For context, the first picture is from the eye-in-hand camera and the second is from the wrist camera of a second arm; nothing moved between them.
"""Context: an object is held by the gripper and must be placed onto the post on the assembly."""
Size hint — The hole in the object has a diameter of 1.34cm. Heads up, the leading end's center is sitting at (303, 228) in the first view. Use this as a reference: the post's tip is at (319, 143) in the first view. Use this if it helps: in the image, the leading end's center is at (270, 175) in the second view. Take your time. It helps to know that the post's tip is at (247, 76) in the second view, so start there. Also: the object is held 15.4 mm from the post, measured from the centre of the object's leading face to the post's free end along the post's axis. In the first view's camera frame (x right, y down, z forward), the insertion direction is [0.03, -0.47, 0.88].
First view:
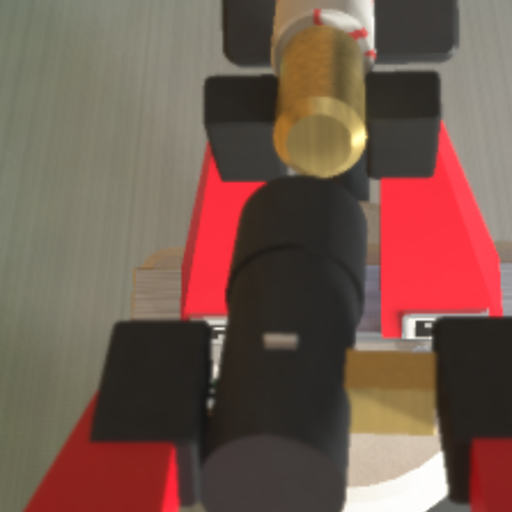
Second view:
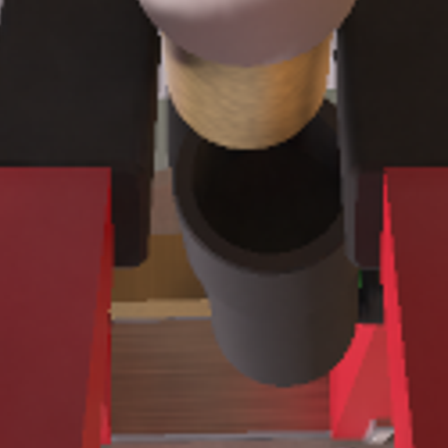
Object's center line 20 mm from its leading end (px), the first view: (291, 325)
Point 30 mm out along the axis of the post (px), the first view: (314, 266)
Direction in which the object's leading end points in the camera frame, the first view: [0.07, -0.51, 0.86]
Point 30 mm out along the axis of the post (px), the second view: (247, 176)
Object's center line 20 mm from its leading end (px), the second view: (277, 240)
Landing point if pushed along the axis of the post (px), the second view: (272, 123)
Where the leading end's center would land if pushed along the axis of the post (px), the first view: (306, 168)
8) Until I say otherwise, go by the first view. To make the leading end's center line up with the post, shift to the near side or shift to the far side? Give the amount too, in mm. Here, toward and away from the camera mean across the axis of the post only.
Near side, 4.0 mm
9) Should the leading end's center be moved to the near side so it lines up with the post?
Yes
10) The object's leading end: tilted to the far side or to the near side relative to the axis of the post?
Near side
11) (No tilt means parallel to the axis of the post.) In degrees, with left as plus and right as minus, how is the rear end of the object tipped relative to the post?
+2.1°
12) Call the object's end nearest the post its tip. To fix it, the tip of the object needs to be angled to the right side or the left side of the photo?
It needs to be angled to the left side.
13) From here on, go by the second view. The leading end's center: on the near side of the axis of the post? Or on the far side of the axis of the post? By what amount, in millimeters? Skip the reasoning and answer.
Near side, 3.8 mm
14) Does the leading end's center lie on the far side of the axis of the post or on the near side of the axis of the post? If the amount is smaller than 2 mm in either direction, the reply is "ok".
Near side
